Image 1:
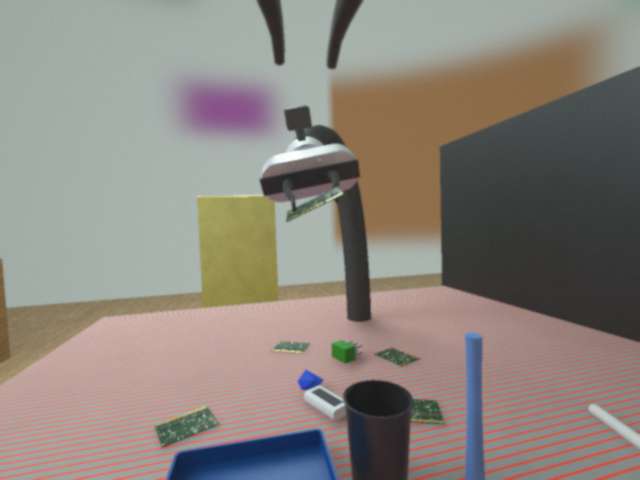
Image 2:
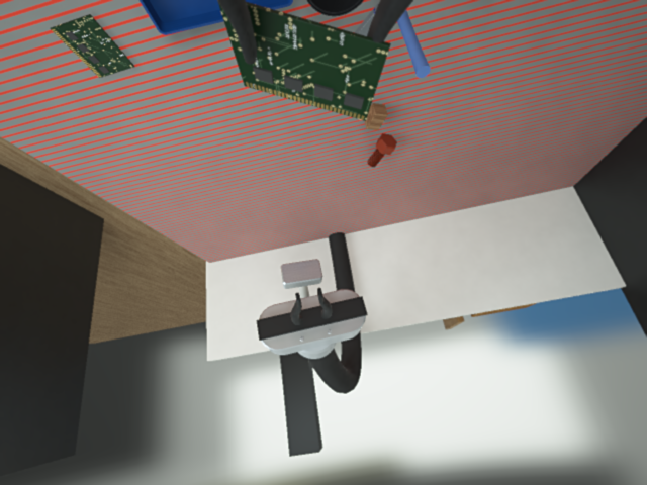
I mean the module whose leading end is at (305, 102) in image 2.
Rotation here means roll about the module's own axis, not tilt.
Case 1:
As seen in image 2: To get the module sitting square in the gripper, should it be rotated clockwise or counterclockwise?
counterclockwise

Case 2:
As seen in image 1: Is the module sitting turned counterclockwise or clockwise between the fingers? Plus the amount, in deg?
14.5 degrees counterclockwise

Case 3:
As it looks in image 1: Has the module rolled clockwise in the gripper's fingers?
no
